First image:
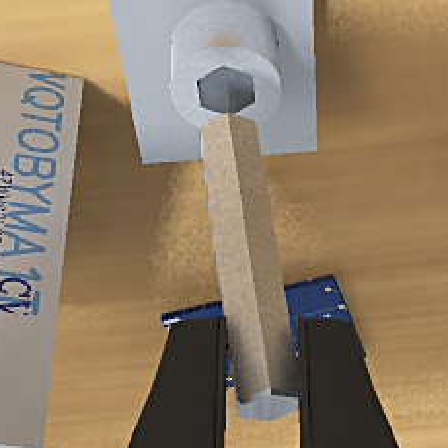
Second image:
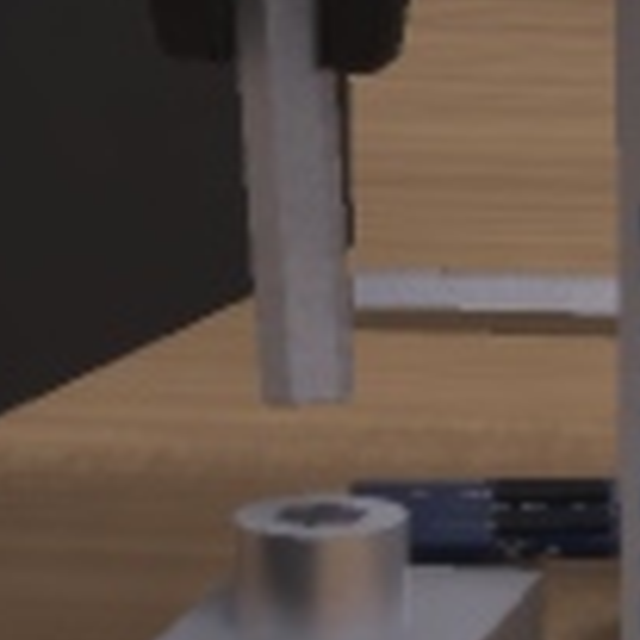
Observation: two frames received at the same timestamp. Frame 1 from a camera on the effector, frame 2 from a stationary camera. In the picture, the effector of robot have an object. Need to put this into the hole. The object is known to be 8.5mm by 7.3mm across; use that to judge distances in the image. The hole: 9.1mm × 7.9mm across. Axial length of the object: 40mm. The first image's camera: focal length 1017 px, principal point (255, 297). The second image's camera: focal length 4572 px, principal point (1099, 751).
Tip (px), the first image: (227, 131)
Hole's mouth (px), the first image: (226, 91)
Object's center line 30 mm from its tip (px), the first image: (258, 331)
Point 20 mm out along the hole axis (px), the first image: (229, 192)
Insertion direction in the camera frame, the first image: [-0.04, -0.77, 0.63]
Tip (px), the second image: (309, 403)
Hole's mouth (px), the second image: (320, 515)
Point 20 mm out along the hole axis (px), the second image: (314, 297)
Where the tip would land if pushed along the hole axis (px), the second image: (312, 521)
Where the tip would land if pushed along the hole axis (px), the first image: (225, 78)
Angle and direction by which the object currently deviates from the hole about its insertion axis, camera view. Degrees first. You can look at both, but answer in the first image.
4° clockwise
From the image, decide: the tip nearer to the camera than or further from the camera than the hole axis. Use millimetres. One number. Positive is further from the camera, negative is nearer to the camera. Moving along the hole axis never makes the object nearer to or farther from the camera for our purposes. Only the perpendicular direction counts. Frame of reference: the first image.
-2.3
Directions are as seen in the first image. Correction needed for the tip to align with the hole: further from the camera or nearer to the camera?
Further
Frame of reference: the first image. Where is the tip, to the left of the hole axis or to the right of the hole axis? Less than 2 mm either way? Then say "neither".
neither
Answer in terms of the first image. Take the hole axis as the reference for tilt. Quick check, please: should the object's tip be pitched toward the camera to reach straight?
No
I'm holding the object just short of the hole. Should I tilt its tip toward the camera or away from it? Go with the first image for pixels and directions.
Away from the camera.
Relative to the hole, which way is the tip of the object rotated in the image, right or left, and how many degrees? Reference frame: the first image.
Left, 6 degrees
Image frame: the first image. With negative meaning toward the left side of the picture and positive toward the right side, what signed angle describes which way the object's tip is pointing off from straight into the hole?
-6°
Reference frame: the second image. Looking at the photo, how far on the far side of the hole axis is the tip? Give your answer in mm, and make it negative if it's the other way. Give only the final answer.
-2.1
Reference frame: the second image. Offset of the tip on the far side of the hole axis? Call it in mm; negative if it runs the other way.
-2.1
